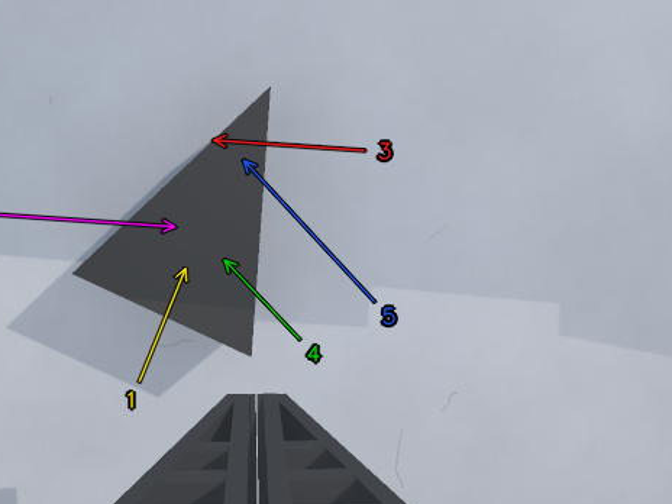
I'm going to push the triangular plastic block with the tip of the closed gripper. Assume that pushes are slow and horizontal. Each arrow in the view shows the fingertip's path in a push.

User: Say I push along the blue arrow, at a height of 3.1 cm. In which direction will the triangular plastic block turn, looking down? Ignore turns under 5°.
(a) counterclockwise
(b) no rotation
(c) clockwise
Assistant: a
